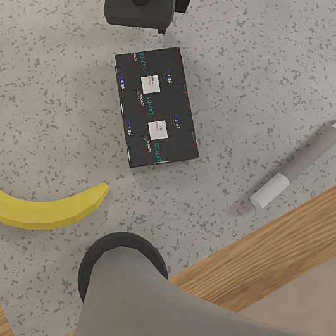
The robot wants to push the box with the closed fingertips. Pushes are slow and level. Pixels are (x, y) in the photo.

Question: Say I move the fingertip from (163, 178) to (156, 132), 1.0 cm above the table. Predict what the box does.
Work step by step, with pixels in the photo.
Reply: In the photo, it goes mostly up.
The center of mass is at (154, 107).
The push's line passes through the center of mass.
Pushing up, through the center of mass, slides it with almost no turn.
Answer: It slides along with almost no turn.
